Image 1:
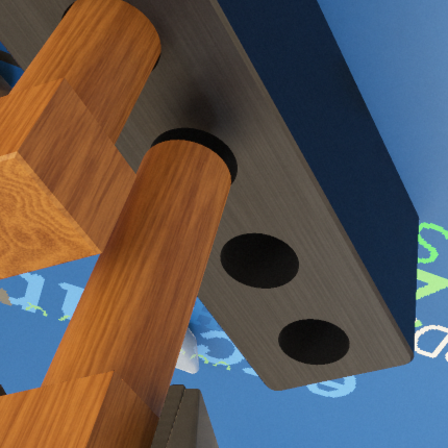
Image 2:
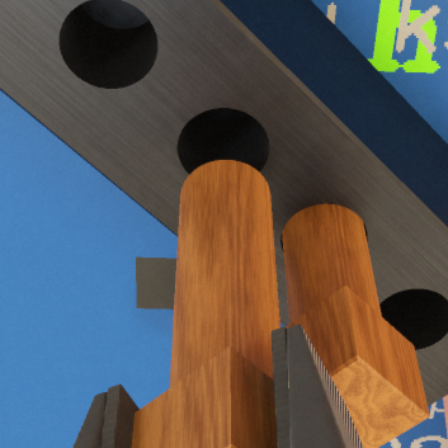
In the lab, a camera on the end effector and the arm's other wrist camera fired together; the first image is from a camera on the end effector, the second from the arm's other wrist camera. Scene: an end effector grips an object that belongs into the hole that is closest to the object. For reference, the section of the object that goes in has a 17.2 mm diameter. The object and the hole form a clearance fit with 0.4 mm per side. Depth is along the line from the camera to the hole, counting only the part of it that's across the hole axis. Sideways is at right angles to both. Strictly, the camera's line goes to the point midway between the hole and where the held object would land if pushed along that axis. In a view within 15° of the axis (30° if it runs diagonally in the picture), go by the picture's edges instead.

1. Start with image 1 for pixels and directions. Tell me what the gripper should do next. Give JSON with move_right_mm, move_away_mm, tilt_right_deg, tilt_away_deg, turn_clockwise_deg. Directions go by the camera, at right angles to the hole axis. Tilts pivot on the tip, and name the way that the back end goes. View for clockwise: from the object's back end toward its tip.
{"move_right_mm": 0.5, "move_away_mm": 5.0, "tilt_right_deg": 0, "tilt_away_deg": 0, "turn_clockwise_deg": 0}
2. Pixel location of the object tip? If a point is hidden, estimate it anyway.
[188, 168]
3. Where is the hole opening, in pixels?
[193, 163]
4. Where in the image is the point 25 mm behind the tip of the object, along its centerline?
[155, 258]
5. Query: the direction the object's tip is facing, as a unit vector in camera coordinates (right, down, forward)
[0.00, -0.65, 0.76]
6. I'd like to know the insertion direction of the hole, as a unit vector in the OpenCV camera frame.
[0.00, -0.65, 0.76]
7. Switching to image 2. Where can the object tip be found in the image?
[225, 192]
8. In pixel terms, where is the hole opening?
[223, 148]
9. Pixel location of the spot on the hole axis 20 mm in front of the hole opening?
[223, 206]
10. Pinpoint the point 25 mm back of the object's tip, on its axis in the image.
[226, 272]
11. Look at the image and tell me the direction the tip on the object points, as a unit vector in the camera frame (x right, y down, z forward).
[0.00, -0.59, 0.81]
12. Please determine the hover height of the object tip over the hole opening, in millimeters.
7.9 mm
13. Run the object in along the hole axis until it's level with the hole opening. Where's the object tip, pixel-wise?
[225, 170]
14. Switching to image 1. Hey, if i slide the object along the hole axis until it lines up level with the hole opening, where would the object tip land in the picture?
[197, 144]
